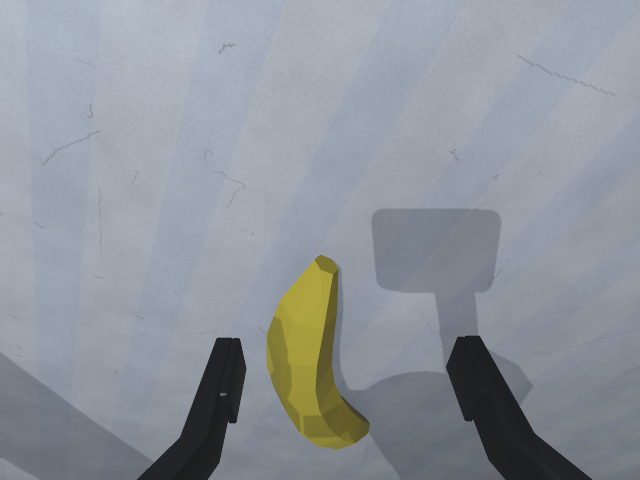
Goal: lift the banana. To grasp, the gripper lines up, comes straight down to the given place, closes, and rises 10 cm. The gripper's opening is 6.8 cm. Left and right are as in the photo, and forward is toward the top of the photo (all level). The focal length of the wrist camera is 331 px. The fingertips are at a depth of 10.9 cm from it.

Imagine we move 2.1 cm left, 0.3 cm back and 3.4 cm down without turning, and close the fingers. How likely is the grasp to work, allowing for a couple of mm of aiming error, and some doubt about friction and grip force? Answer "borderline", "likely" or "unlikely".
borderline
